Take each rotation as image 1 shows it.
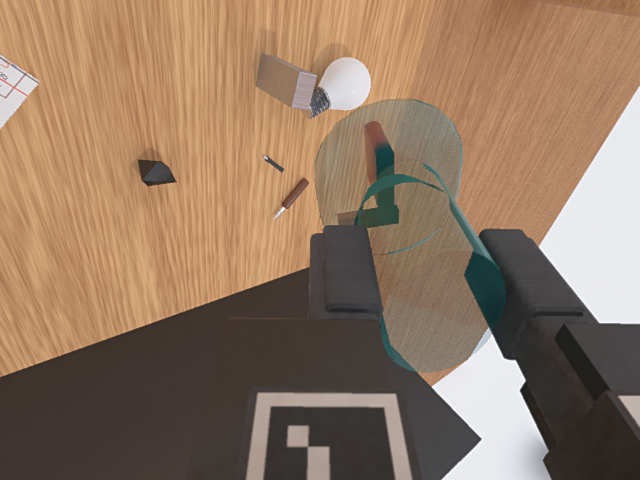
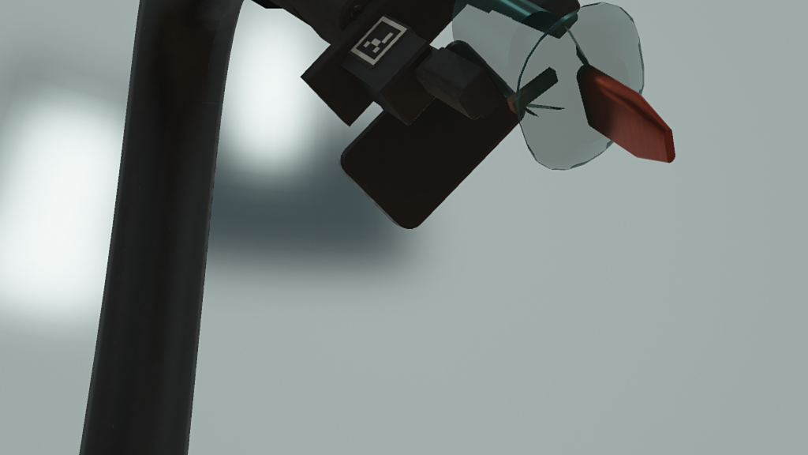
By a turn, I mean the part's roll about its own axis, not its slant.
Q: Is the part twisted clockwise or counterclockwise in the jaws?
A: Counterclockwise
